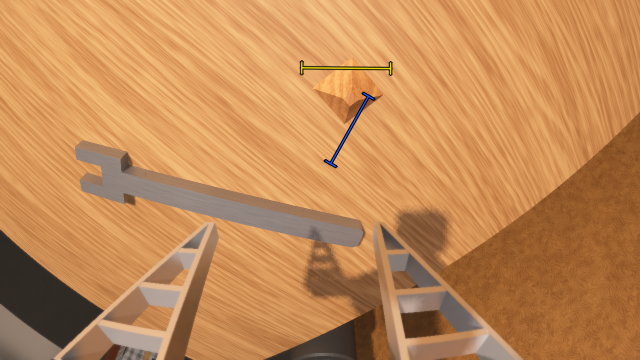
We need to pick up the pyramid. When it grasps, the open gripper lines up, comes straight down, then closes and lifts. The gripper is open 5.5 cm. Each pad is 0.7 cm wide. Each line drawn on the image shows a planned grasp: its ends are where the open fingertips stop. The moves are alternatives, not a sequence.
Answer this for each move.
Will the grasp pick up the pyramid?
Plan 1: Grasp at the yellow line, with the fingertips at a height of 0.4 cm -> No
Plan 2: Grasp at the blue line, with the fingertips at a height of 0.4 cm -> No
